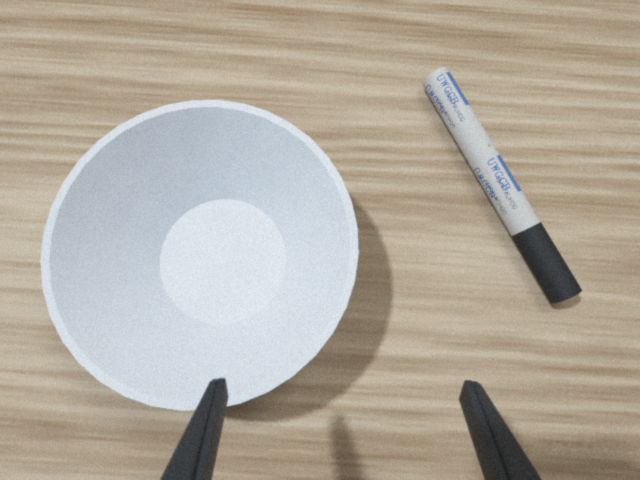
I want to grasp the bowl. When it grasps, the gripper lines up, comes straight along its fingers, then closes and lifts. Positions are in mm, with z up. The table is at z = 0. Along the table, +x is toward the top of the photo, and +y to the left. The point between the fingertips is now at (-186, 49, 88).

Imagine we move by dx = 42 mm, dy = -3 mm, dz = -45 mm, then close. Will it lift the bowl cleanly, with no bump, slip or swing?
No

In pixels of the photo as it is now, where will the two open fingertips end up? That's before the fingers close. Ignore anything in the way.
(260, 271) and (426, 273)

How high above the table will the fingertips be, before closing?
43 mm

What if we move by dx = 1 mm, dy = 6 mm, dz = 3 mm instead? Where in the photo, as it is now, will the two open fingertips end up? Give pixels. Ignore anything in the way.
(206, 385) and (444, 387)

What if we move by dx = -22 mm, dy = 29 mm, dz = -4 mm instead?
(134, 460) and (369, 461)

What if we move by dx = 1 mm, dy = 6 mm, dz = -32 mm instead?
(228, 373) and (416, 375)

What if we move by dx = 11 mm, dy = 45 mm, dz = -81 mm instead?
(171, 342) and (316, 343)

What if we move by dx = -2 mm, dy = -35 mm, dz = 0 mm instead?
(340, 393) and (572, 395)

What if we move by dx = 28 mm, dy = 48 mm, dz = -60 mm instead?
(151, 305) and (308, 307)

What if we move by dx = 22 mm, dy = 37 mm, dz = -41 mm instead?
(160, 316) and (335, 318)
